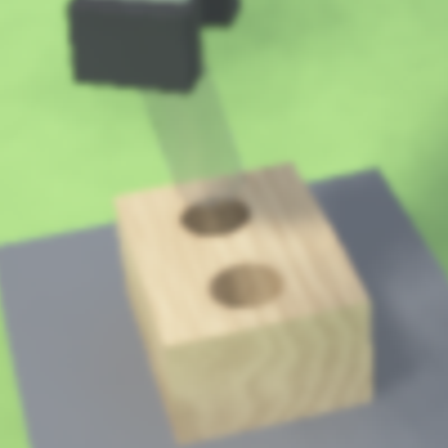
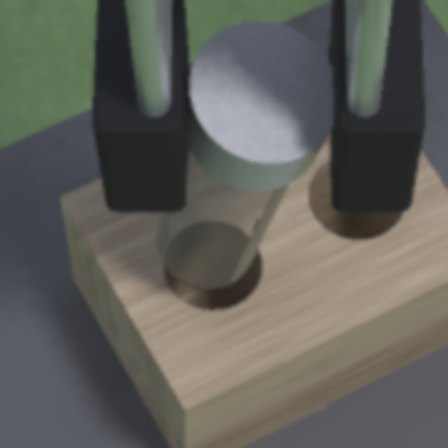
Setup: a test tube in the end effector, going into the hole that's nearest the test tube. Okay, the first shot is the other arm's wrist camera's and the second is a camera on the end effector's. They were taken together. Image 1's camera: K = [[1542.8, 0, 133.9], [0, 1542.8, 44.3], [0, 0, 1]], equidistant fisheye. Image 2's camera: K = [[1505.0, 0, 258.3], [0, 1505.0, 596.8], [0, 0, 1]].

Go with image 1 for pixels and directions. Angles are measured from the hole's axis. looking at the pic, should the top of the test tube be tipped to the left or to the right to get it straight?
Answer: right
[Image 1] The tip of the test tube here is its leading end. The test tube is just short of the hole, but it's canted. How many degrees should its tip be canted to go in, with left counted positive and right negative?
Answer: +11°
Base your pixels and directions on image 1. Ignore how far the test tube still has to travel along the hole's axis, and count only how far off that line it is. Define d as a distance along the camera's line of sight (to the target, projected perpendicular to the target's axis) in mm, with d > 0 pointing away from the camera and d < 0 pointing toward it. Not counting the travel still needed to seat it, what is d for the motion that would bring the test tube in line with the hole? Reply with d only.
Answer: -1.3
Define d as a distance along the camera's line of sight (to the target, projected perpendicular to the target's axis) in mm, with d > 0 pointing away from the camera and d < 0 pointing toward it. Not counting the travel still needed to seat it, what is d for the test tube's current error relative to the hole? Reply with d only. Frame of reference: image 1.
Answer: 1.3
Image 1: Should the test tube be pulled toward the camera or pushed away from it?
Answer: pulled
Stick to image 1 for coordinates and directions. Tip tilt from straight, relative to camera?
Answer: 5° away from the camera.
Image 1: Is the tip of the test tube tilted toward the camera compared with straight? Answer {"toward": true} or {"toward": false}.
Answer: {"toward": false}
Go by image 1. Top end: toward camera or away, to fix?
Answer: away
